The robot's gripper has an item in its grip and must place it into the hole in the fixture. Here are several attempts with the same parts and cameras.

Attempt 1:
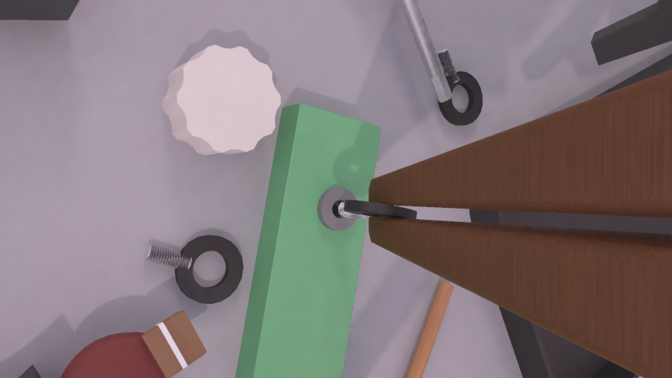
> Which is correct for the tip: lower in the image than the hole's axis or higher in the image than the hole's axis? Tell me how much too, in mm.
0 mm
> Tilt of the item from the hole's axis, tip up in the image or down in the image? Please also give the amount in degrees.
0 deg
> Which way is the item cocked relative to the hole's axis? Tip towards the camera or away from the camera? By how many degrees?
0 deg
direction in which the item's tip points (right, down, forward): [-0.51, 0.00, 0.86]

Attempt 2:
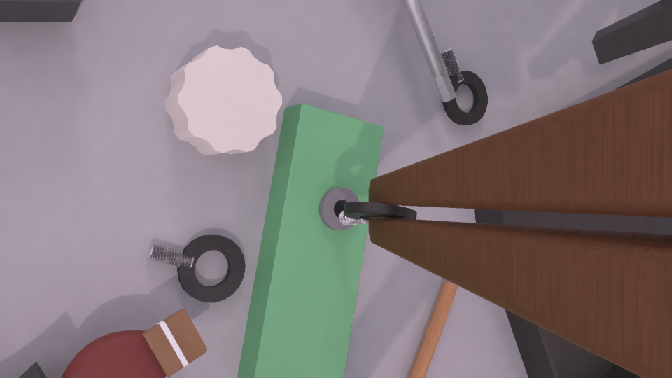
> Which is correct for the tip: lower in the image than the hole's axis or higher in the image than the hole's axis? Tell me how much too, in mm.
lower, 3 mm
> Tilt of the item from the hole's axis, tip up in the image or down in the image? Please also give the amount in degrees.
down, 6 deg
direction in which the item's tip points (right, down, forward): [-0.49, 0.10, 0.87]

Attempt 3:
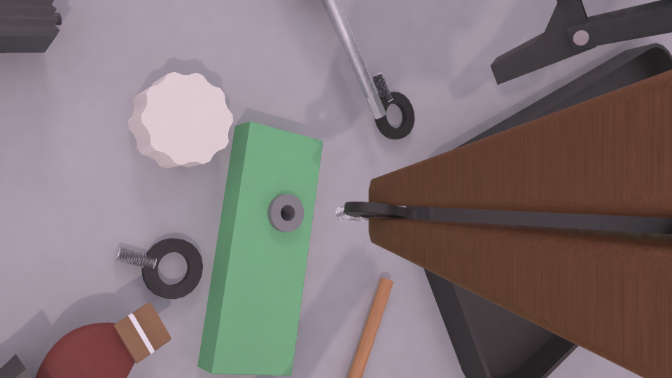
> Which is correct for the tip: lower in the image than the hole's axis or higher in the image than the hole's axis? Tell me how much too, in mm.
lower, 1 mm
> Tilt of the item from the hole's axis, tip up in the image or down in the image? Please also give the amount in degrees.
0 deg
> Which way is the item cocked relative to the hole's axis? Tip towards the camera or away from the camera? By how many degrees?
0 deg
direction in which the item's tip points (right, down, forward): [-0.55, 0.05, 0.83]

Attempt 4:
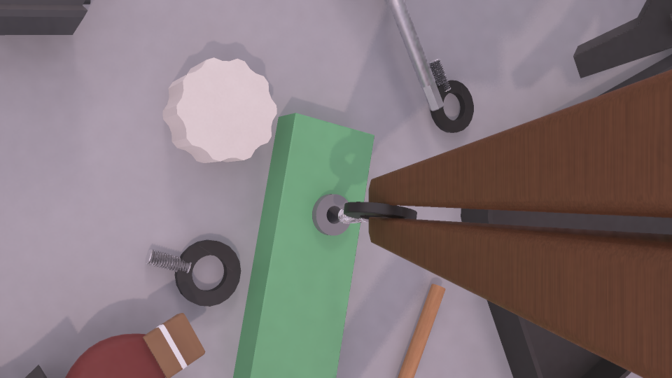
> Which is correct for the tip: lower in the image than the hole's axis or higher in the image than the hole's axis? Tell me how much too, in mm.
0 mm
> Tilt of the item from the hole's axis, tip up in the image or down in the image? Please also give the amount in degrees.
down, 4 deg
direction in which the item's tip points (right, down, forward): [-0.51, 0.08, 0.86]

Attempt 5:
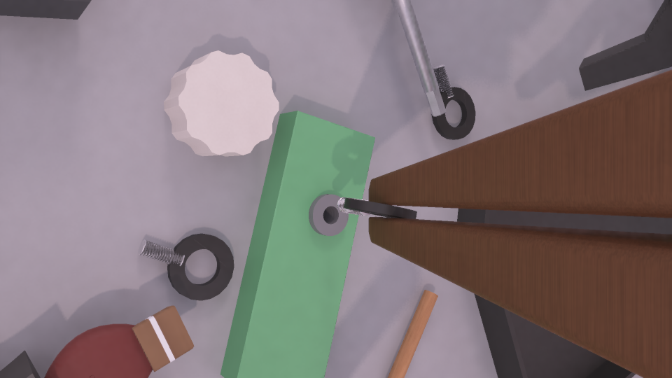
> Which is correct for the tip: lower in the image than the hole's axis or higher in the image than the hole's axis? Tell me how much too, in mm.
higher, 4 mm
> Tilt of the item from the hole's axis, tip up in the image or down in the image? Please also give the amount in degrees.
up, 2 deg
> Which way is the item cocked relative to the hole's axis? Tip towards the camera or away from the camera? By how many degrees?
towards, 1 deg
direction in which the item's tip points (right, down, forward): [-0.52, -0.05, 0.85]

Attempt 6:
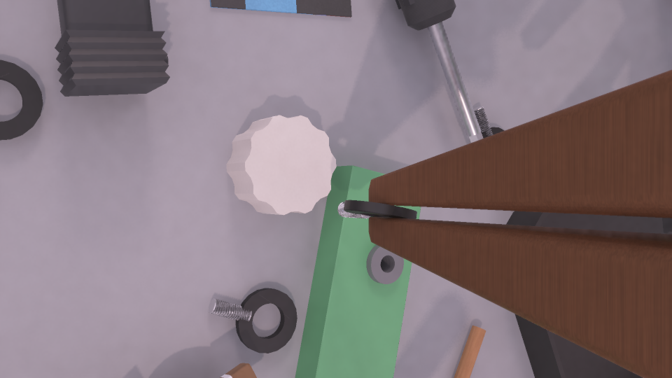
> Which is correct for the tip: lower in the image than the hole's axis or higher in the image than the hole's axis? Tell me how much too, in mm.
higher, 16 mm
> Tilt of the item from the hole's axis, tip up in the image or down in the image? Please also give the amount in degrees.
0 deg
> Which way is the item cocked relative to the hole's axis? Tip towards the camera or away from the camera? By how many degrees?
0 deg
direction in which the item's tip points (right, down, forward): [-0.51, 0.00, 0.86]

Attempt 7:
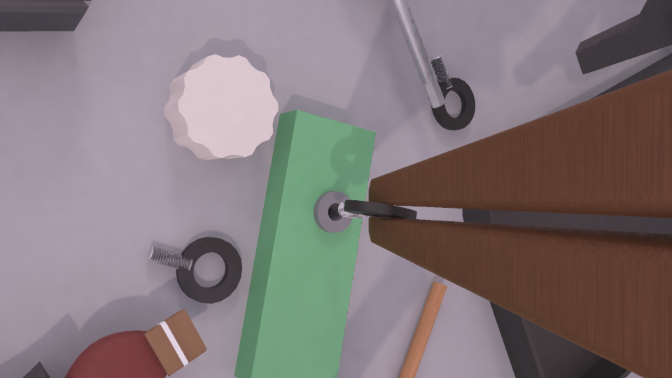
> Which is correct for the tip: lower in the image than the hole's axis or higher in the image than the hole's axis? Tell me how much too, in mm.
higher, 1 mm
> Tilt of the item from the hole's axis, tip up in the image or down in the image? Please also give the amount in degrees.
0 deg
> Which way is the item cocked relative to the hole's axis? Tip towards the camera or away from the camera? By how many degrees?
0 deg
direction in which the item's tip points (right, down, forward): [-0.51, 0.00, 0.86]

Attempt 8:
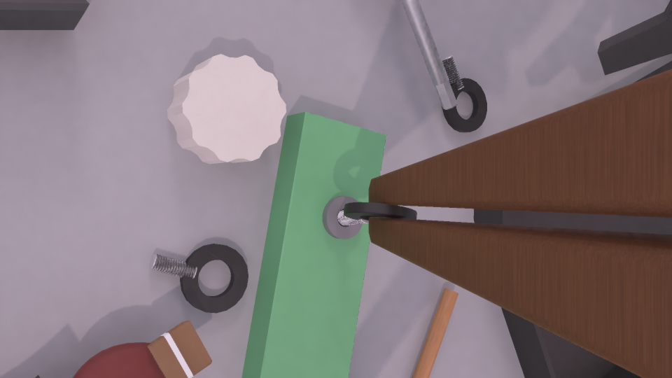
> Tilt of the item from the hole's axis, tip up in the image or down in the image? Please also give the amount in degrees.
down, 5 deg
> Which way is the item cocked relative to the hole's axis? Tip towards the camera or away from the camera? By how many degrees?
0 deg
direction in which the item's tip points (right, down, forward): [-0.52, 0.09, 0.85]
